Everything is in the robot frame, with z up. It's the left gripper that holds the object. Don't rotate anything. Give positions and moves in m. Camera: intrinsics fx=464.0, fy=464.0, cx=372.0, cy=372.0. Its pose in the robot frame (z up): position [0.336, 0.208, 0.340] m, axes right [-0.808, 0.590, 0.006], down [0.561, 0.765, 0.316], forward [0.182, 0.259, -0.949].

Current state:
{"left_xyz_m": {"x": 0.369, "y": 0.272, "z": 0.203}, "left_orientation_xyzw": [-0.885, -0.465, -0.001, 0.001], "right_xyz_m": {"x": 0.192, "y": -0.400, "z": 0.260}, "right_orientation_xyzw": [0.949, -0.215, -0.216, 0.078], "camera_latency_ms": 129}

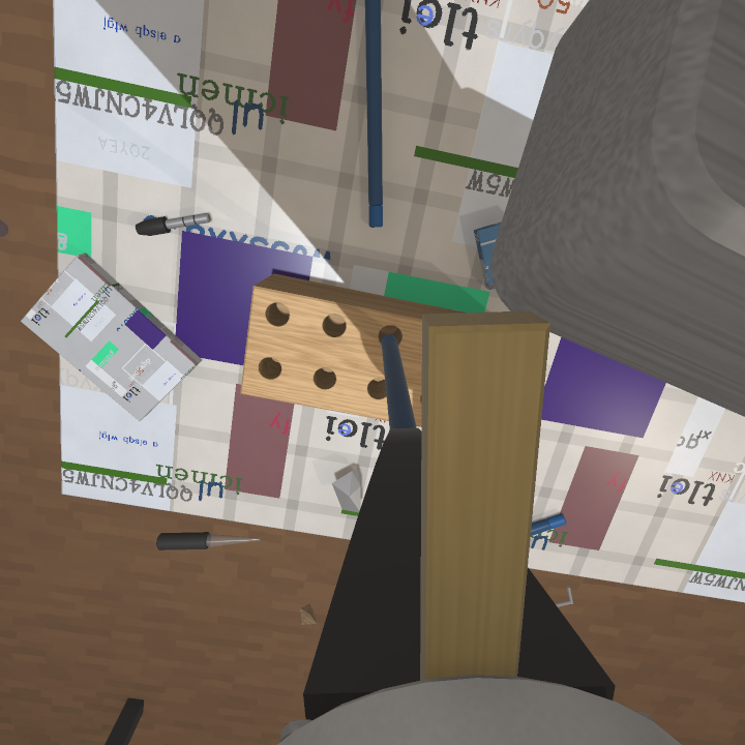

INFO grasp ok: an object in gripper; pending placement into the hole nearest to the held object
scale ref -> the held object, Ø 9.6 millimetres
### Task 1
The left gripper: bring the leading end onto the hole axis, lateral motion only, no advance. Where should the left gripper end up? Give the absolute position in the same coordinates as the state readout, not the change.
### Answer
{"x": 0.367, "y": 0.271, "z": 0.203}

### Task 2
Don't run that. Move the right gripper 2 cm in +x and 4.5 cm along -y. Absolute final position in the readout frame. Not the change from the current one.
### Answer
{"x": 0.212, "y": -0.445, "z": 0.260}
